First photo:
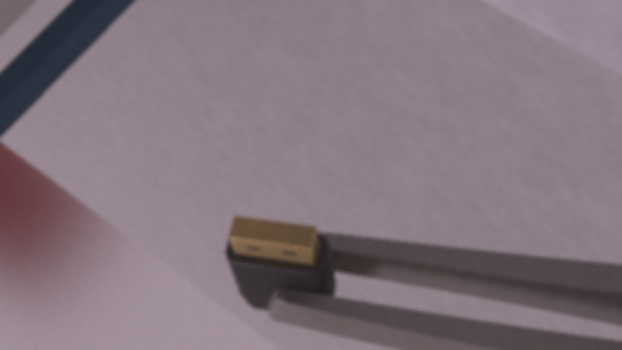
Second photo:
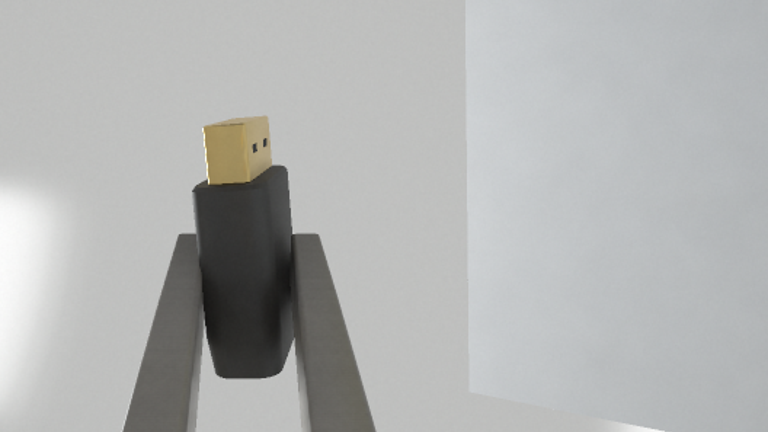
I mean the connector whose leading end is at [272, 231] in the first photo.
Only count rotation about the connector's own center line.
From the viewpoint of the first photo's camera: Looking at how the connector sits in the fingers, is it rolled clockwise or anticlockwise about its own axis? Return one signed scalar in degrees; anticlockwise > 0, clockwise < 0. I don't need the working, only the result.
-11

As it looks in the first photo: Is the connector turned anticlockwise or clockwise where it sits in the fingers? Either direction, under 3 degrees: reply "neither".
Clockwise

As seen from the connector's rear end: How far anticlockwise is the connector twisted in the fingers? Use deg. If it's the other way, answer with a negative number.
11
